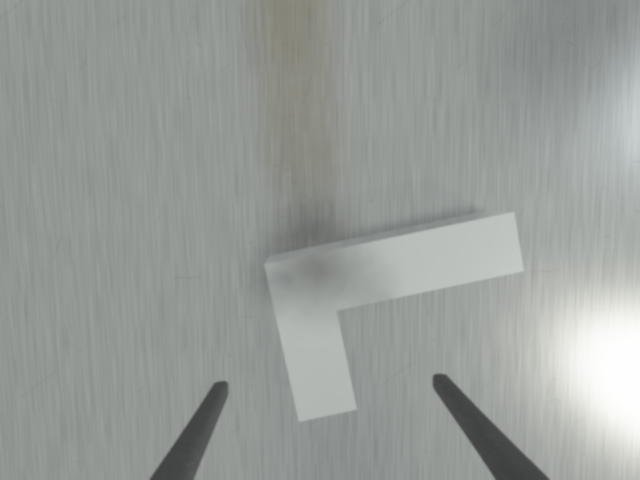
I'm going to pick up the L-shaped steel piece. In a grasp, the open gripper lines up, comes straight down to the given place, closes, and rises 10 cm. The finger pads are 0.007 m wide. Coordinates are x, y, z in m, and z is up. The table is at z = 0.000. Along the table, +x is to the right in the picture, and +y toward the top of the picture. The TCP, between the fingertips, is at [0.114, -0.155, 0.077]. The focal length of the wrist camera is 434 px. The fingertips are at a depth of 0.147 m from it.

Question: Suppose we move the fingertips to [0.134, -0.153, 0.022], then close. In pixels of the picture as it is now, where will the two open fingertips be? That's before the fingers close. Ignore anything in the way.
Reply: [292, 332] and [441, 328]

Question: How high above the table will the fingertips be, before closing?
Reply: 0.022 m

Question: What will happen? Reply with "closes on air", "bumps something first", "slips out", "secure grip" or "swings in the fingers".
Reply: bumps something first
